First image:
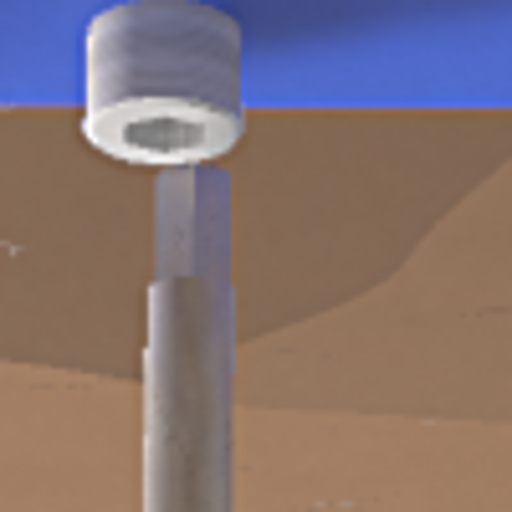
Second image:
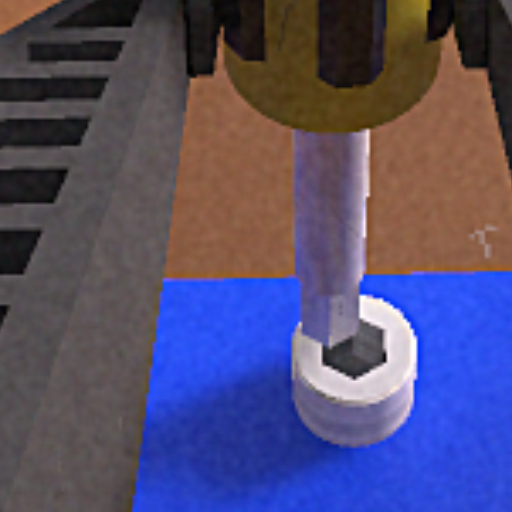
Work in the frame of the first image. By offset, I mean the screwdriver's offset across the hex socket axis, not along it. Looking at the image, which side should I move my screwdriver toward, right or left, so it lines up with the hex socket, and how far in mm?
Left, 2.5 mm
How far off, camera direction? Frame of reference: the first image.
1.4 mm too far from the camera.
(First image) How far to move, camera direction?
1.4 mm toward the camera.
